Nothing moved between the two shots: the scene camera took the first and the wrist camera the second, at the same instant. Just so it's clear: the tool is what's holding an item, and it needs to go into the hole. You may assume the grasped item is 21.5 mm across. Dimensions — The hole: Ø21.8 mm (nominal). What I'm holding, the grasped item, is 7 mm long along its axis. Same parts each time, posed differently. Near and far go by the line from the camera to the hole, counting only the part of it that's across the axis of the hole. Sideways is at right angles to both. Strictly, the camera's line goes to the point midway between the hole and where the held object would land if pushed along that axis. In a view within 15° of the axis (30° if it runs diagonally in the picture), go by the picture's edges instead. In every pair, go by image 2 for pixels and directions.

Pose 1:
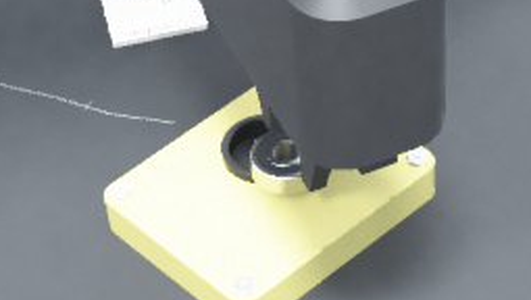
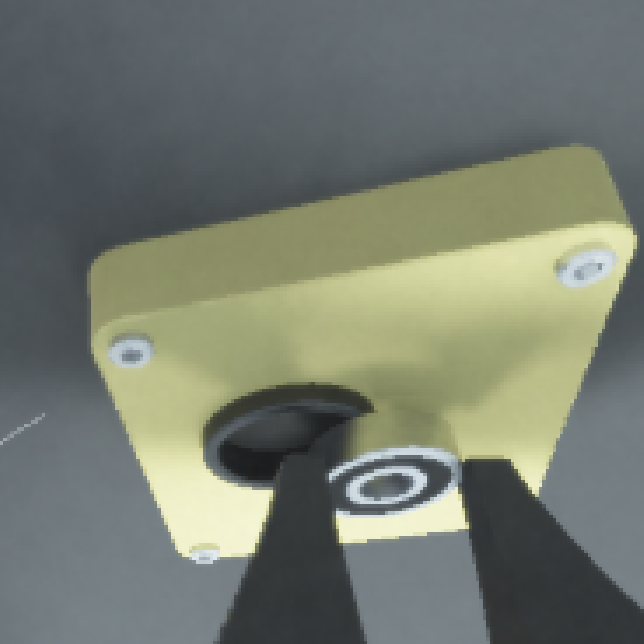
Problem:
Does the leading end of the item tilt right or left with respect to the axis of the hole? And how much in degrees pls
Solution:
0°
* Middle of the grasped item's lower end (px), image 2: (378, 449)
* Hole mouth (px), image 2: (289, 451)
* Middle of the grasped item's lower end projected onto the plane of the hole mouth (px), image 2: (378, 447)

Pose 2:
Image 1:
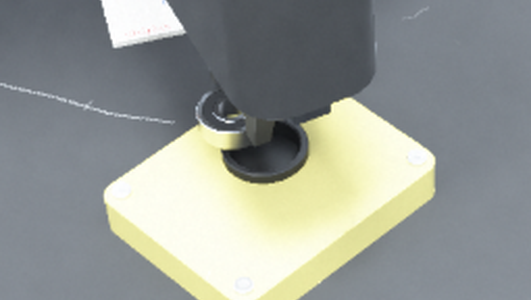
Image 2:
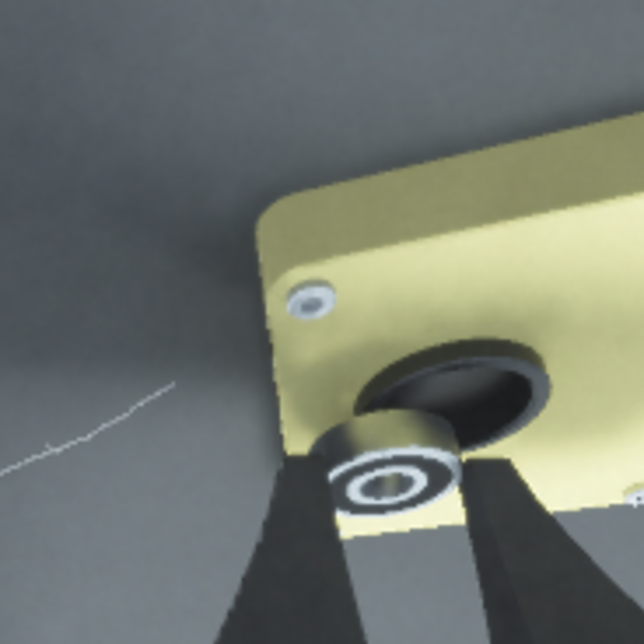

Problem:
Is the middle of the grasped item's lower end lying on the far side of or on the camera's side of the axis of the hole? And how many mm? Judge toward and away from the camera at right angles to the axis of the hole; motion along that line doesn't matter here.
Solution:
Far side, 0.7 mm

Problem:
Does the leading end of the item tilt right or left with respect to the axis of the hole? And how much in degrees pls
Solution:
0°
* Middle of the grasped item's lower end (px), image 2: (378, 449)
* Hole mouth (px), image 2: (451, 414)
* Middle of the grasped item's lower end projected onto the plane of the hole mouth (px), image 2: (375, 434)
